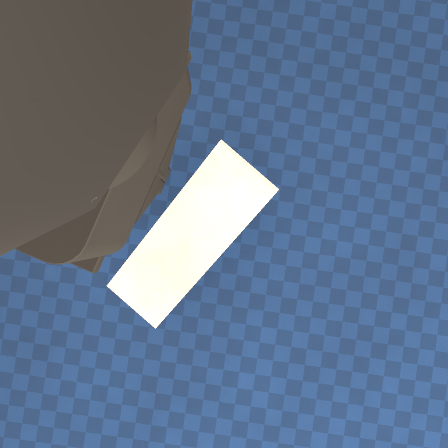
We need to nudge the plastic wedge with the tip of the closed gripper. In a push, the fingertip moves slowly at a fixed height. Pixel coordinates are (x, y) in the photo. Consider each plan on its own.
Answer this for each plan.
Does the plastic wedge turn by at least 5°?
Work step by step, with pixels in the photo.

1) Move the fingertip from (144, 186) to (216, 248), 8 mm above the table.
Center of mass: (204, 221)
Looking along the push, its line passes 7 mm right of the center of mass.
Pushing on the right turns it counterclockwise.
Answer: Yes

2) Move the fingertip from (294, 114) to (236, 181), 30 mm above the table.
Center of mass: (204, 221)
The line of the push goes through the center of mass.
That leaves almost no lever to turn it.
Answer: No

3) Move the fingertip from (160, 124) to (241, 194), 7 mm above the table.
Center of mass: (204, 221)
Looking along the push, its line passes 28 mm left of the center of mass.
Pushing on the left turns it clockwise.
Answer: Yes

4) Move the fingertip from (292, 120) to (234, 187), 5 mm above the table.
Center of mass: (204, 221)
The line of the push goes through the center of mass.
That leaves almost no lever to turn it.
Answer: No
